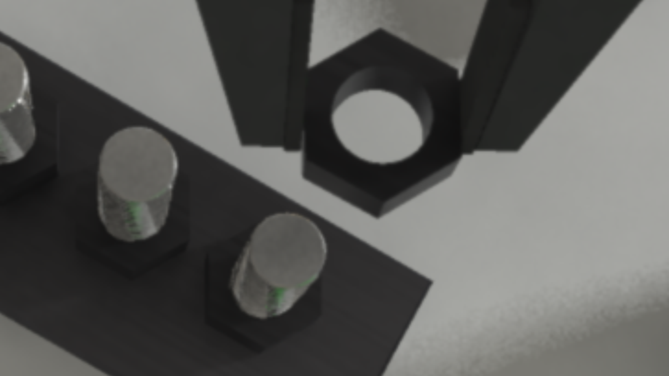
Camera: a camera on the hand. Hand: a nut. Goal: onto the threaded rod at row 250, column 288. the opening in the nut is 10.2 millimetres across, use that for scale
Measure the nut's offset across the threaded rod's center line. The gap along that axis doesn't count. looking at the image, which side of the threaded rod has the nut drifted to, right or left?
right
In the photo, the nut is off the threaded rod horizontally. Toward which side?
The right side
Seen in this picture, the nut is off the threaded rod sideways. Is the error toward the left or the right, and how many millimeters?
Toward the right, 5.8 mm
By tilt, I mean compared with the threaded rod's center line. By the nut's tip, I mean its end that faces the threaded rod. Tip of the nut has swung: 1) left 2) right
2
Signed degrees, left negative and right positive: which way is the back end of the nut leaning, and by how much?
-6°
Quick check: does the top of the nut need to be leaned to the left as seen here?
No.
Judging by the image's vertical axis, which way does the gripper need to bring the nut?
Down
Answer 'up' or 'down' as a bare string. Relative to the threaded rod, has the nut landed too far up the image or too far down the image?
up
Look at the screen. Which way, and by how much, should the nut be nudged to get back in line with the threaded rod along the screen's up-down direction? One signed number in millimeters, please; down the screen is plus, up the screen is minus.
+7.5 mm
